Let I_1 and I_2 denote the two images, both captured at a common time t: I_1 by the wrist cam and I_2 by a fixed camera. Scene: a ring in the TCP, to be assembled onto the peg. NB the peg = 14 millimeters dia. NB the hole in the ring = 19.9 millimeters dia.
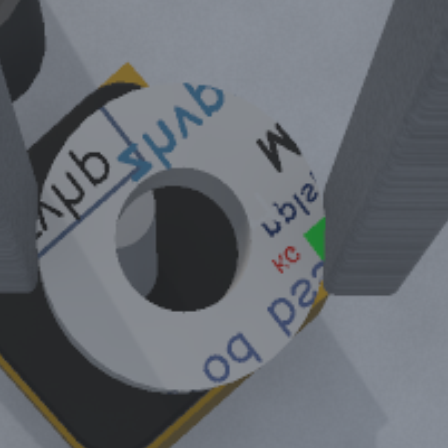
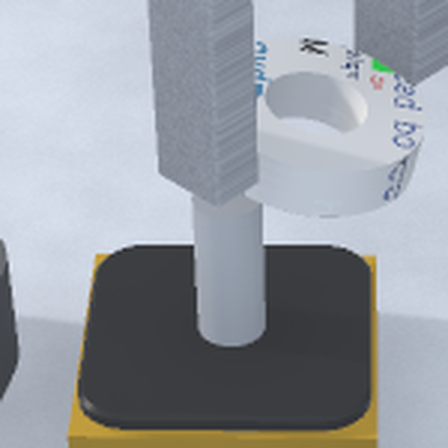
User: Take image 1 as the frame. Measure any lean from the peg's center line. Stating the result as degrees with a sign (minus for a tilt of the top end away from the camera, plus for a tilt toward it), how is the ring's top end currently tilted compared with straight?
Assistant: +10°
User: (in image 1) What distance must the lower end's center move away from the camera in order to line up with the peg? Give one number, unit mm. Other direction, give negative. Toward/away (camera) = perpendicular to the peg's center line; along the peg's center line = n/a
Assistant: 12.5
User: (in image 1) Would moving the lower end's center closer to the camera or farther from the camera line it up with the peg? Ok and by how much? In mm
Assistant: 12.5 mm farther
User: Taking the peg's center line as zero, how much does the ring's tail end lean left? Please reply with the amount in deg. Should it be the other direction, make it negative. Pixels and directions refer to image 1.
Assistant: -6
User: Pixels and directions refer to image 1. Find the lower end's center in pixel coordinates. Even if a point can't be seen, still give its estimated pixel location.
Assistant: (174, 253)
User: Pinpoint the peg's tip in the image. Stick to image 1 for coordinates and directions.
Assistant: (113, 206)
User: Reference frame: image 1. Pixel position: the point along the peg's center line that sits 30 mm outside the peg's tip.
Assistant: (101, 121)
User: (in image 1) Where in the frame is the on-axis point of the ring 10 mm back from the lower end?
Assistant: (182, 241)
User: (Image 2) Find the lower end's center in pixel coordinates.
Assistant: (305, 148)
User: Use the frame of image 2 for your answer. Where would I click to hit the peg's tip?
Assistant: (226, 197)
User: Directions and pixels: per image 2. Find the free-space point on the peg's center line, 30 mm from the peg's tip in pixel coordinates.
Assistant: (221, 68)
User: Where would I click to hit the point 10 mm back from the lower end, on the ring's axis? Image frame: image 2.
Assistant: (315, 107)
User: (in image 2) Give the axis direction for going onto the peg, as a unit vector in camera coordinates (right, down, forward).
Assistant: [0.06, 0.76, 0.64]
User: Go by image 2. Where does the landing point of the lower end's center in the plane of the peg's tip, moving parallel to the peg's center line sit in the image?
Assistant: (306, 198)
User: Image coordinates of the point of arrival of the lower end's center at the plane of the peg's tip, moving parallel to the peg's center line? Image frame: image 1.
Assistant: (174, 278)
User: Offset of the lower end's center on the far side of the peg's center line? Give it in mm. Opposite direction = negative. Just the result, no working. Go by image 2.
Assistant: -1.0
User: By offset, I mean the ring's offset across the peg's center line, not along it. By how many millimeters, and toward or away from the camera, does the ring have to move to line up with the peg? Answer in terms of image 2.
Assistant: 1.0 mm away from the camera.
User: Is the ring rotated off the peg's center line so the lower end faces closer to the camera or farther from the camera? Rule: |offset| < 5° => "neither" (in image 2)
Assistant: neither
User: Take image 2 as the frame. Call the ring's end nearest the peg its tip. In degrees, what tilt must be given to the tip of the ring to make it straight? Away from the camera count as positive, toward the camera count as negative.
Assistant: -2°
